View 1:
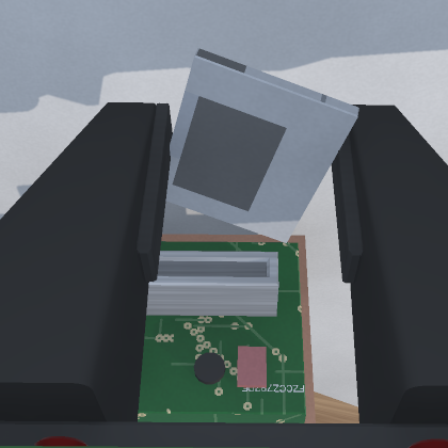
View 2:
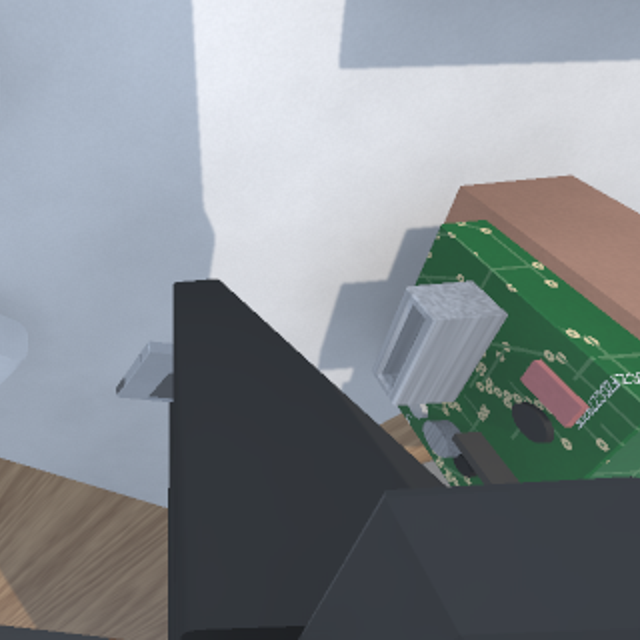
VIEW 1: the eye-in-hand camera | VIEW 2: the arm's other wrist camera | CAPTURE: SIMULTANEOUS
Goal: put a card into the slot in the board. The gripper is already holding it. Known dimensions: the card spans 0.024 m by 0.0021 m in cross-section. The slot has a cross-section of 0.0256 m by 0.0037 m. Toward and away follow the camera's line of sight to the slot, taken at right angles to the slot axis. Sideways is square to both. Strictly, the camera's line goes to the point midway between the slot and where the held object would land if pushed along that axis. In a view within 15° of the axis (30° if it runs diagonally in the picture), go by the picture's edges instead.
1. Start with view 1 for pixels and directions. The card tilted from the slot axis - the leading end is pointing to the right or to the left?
Left

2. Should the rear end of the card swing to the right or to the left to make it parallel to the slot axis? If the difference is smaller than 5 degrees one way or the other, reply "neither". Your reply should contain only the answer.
Left

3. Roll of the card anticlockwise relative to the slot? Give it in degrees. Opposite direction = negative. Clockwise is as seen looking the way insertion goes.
-12

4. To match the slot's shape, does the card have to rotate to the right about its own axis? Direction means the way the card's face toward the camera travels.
Yes

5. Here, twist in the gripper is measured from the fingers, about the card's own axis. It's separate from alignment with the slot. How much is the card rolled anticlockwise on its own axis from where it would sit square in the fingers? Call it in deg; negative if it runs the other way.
-12

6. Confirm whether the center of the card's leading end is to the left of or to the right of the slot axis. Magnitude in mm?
3.4 mm right

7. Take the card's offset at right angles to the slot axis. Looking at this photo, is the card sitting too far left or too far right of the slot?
It's sitting too far right.

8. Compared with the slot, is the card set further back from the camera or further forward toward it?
Further forward

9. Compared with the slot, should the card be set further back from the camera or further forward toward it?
Further back

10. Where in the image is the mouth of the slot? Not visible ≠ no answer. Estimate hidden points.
[207, 266]

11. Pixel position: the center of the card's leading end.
[222, 216]

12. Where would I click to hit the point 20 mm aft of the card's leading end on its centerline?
[254, 139]

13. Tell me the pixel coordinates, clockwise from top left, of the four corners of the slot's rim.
[150, 259], [266, 260], [266, 274], [148, 273]

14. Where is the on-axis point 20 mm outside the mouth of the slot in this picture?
[203, 211]

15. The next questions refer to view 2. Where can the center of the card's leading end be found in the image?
[280, 386]

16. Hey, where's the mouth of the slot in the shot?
[398, 348]

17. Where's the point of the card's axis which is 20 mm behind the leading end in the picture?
[187, 376]

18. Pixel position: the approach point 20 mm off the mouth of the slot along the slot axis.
[307, 355]

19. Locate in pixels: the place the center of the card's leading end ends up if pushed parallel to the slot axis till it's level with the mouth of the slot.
[434, 375]

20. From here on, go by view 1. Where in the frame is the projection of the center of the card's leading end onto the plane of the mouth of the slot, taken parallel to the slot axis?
[226, 304]

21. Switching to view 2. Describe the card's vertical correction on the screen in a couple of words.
Move it up

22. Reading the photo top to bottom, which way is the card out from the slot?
Toward the bottom

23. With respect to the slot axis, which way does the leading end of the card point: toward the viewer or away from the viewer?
Away

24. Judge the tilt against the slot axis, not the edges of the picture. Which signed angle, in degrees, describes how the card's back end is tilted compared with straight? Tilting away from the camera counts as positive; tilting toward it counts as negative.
-13°
